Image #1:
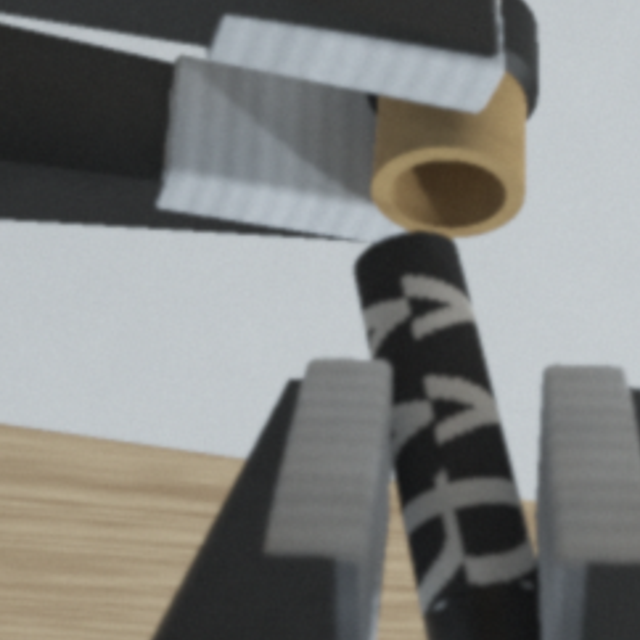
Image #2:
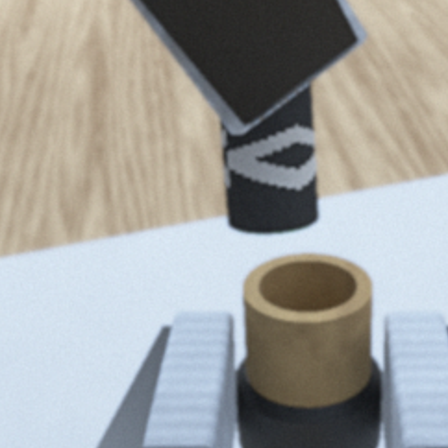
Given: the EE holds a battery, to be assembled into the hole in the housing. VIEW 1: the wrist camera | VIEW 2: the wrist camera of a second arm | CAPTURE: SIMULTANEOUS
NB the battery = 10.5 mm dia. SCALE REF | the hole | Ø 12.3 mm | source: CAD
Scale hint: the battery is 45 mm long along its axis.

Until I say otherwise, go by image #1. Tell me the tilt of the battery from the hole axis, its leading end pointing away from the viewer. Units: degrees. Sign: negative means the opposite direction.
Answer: -1

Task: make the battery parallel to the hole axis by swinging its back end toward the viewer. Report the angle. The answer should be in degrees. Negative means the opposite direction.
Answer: 1

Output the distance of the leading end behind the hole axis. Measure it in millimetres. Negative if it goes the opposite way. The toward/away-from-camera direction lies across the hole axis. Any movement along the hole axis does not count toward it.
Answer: -5.2

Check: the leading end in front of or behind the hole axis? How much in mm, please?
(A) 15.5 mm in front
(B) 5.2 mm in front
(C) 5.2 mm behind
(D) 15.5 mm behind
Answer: B

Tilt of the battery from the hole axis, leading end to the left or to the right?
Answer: Left

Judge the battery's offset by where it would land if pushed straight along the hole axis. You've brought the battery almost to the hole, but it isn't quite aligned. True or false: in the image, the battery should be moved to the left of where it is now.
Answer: False

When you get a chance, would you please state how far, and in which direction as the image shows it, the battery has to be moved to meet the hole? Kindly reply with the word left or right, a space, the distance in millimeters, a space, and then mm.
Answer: right 4.0 mm
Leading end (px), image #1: [405, 258]
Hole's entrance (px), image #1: [448, 195]
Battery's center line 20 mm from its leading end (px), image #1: [447, 444]
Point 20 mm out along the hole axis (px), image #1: [441, 361]
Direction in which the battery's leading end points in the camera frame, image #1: [-0.22, -0.80, 0.55]
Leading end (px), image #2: [273, 223]
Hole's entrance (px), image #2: [307, 285]
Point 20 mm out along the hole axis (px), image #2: [306, 138]
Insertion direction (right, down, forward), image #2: [0.01, 0.90, 0.44]
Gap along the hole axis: 11.7 mm
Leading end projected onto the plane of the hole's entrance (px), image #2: [276, 309]
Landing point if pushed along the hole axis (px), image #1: [411, 162]

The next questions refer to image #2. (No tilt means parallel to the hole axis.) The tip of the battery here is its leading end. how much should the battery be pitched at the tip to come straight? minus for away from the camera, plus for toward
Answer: -14°

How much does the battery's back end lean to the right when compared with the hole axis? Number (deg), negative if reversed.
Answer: -2

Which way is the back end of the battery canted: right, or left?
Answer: It's canted left.
